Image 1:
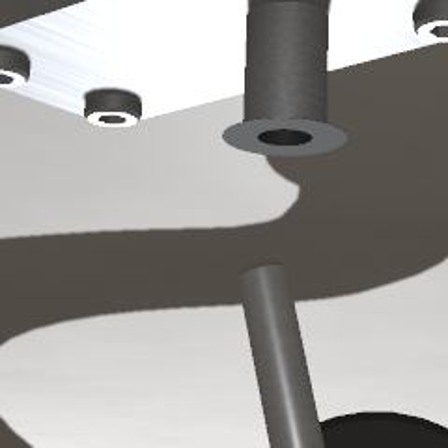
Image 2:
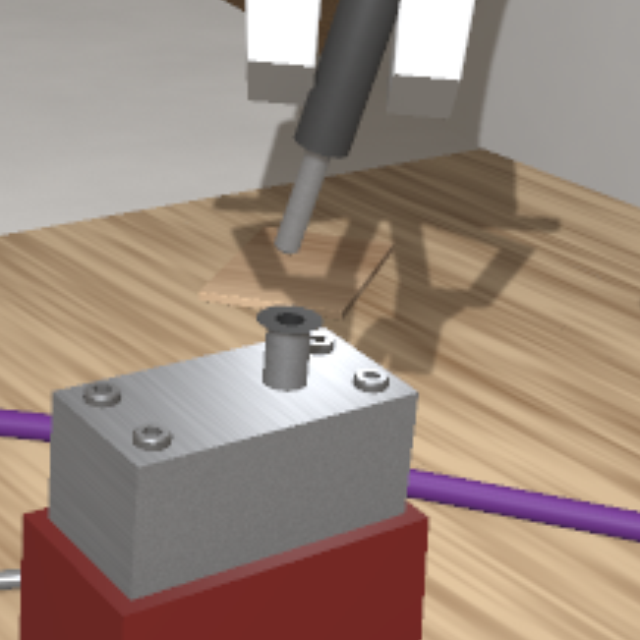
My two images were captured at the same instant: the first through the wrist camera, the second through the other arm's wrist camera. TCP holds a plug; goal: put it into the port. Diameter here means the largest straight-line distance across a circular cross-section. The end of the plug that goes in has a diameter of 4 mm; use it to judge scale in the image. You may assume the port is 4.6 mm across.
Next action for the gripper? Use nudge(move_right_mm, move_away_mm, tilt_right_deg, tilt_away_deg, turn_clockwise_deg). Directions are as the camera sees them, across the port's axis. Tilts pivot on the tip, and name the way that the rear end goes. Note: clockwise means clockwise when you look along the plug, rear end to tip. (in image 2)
nudge(1.6, -1.4, -13, 0, 0)
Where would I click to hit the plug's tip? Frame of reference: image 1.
(260, 265)
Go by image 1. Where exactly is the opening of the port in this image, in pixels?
(284, 137)
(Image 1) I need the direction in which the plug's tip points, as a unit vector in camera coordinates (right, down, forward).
[-0.22, -0.87, 0.44]
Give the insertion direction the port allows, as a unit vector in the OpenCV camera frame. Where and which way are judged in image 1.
[0.00, -0.90, 0.44]
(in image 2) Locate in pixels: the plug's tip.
(285, 250)
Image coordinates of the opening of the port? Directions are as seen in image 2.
(289, 319)
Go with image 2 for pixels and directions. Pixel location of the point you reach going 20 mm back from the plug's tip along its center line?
(325, 133)
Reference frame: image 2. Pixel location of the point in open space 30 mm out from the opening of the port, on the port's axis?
(305, 138)
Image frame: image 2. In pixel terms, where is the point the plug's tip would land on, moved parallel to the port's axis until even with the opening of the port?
(280, 314)
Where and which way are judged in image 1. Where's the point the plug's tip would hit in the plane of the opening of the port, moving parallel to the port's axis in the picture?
(264, 131)
